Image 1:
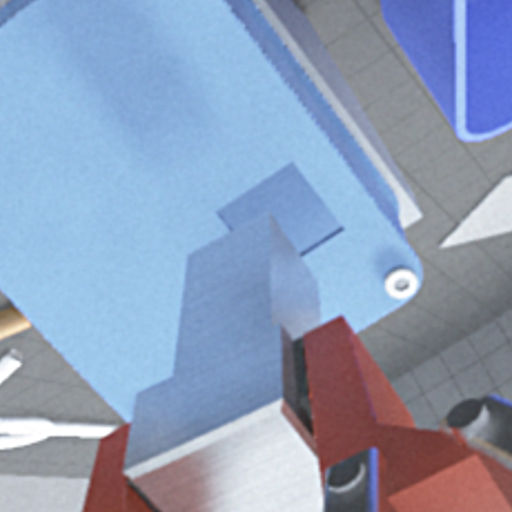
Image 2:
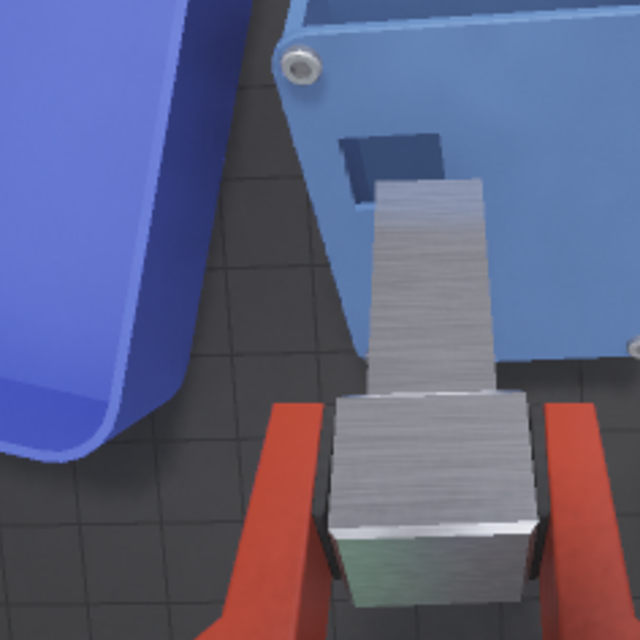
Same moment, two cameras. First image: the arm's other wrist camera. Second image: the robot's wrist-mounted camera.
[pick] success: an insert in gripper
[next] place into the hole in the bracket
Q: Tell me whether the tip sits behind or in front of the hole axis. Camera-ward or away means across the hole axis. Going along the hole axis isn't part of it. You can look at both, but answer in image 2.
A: In front
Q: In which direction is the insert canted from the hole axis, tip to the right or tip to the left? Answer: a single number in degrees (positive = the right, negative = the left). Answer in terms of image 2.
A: -2.1
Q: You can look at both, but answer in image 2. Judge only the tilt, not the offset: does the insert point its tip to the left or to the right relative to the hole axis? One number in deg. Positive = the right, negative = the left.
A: -2.1
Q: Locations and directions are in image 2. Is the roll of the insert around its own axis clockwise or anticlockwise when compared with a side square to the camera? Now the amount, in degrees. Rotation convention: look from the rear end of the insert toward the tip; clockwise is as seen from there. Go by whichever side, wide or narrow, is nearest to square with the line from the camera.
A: Anticlockwise, 1.1 degrees
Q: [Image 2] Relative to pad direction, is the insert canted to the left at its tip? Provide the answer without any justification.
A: Yes
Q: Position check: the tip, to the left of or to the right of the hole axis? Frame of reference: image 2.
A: Right
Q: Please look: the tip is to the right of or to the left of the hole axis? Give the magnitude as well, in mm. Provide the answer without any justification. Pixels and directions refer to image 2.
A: Right, 6.9 mm
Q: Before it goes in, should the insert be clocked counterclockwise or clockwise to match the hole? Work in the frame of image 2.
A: counterclockwise
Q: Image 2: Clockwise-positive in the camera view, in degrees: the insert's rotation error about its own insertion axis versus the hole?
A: 4.2°
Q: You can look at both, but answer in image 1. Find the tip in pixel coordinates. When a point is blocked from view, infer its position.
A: (253, 267)
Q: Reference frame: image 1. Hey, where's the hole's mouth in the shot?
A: (280, 221)
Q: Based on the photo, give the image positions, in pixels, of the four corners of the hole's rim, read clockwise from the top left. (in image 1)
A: (215, 212), (292, 161), (345, 229), (269, 277)
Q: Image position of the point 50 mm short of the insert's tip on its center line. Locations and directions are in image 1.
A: (251, 433)
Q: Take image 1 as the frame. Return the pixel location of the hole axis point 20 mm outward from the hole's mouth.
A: (285, 270)
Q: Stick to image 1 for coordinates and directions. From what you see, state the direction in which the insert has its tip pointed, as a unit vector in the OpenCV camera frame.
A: [0.01, -0.37, 0.93]
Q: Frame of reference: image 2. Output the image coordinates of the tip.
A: (430, 214)
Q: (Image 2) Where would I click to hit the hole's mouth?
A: (395, 173)
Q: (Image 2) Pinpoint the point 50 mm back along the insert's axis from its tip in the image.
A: (434, 467)
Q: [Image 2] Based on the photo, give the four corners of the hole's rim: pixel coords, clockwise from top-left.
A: (337, 138), (439, 132), (448, 205), (355, 210)
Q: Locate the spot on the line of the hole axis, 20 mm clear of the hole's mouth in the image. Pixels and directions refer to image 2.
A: (389, 252)
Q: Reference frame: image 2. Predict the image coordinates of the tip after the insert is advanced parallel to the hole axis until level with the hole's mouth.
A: (432, 171)
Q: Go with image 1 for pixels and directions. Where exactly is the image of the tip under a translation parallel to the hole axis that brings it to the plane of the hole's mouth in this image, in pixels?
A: (251, 239)
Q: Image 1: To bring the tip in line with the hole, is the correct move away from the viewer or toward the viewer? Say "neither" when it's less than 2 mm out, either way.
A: Toward
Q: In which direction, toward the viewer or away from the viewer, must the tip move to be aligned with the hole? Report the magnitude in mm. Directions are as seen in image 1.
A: Toward, 3.7 mm
